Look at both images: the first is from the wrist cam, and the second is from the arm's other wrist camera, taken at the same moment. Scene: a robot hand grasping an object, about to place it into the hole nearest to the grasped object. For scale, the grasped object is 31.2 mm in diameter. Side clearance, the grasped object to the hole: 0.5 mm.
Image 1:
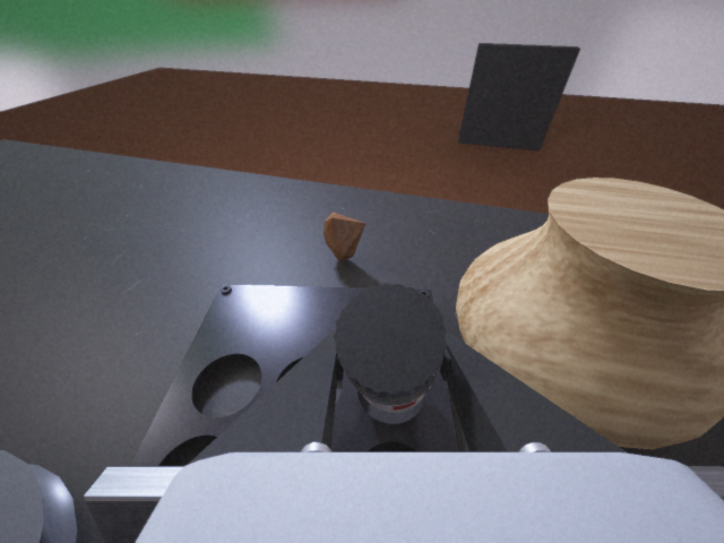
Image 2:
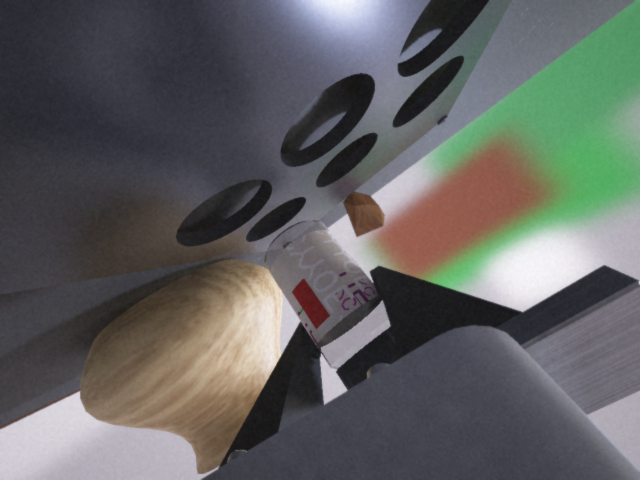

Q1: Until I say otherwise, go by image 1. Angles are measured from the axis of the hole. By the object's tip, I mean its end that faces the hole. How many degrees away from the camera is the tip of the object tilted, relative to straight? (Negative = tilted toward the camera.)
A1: 19.0°

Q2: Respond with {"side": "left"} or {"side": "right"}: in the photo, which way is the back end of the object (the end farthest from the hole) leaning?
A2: {"side": "left"}
